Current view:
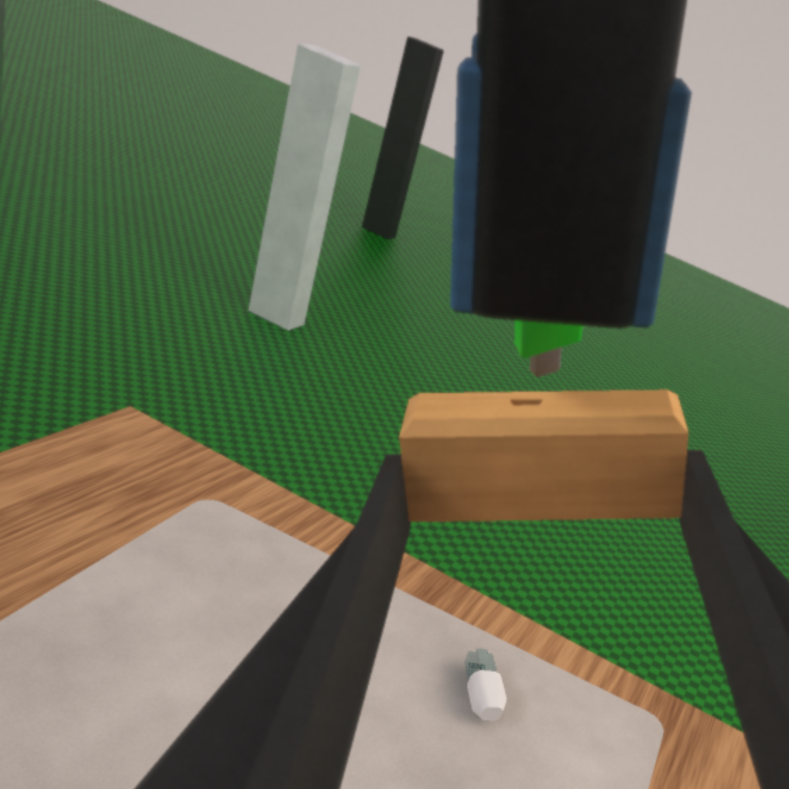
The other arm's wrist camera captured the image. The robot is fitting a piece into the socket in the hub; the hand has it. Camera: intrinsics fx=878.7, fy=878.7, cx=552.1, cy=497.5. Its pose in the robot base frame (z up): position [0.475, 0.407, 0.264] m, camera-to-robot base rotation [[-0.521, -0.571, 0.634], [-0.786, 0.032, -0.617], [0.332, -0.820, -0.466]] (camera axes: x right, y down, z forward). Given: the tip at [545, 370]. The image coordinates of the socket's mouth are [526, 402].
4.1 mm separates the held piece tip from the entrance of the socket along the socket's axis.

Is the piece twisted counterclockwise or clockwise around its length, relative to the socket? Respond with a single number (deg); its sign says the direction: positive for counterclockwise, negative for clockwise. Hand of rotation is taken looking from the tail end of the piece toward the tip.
22
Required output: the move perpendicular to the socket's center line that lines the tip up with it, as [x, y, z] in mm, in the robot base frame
[-0.2, 3.2, -1.1]
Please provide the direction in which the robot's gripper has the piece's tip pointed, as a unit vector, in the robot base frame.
[0.34, -0.50, -0.79]
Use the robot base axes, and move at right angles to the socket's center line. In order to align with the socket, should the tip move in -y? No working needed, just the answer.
no
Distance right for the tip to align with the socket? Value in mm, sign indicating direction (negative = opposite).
-2.9
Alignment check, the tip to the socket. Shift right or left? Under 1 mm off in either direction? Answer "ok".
left
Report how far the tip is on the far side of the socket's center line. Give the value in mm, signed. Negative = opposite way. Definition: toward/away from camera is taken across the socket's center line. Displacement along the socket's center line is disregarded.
1.9
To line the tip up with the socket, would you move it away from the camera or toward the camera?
toward
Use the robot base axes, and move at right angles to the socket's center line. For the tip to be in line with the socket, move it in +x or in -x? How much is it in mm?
-x, 0.2 mm
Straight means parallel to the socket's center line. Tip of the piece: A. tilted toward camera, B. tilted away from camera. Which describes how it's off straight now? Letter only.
B
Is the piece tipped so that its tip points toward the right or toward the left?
Its tip points toward the left.
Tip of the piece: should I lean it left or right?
Right.
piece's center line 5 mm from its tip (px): [547, 348]
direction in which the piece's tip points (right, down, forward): [-0.05, 0.44, 0.90]
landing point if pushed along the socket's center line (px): [546, 395]
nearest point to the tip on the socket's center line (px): [525, 376]
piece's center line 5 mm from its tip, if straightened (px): [545, 336]
